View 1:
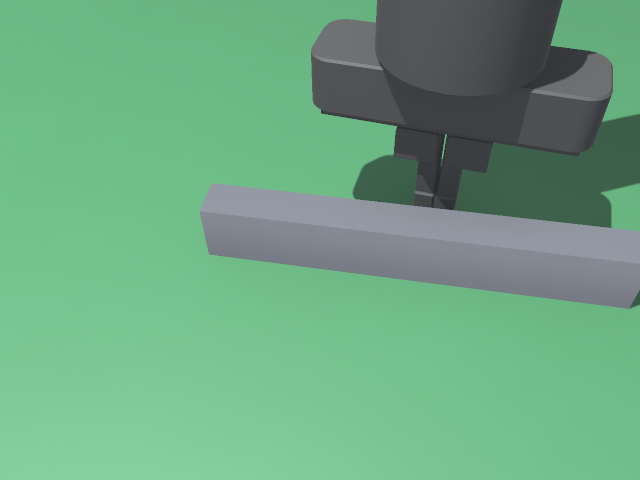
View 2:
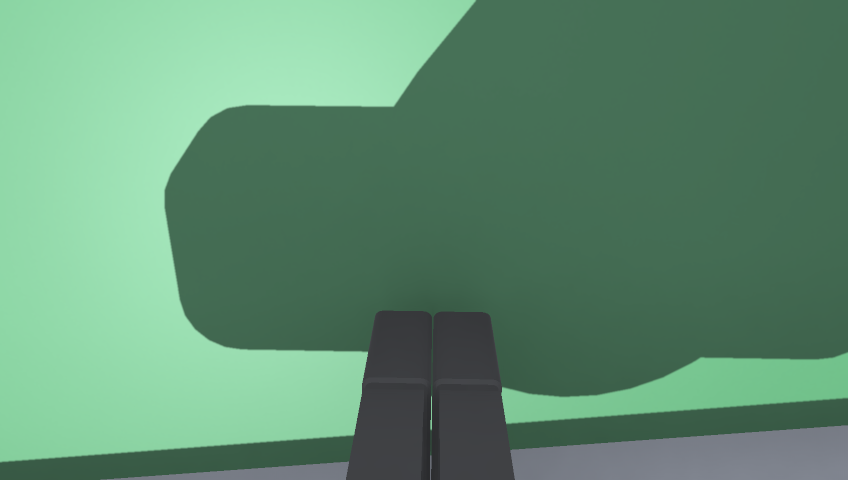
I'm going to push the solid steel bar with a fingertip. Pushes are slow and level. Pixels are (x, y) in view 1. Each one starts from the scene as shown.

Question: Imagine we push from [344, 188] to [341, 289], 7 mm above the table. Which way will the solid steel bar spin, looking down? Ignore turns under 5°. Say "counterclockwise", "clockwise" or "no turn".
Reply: counterclockwise

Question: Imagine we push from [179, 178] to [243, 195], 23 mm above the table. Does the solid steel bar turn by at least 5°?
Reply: No

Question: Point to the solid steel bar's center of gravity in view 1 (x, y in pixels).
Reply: [413, 243]

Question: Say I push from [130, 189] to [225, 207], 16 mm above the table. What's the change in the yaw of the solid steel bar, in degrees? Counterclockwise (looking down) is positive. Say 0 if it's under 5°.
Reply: 0

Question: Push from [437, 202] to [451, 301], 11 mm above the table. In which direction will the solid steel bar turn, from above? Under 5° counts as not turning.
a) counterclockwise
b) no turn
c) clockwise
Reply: c

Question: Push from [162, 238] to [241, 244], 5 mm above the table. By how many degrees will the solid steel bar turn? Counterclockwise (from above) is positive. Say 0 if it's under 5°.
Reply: 0
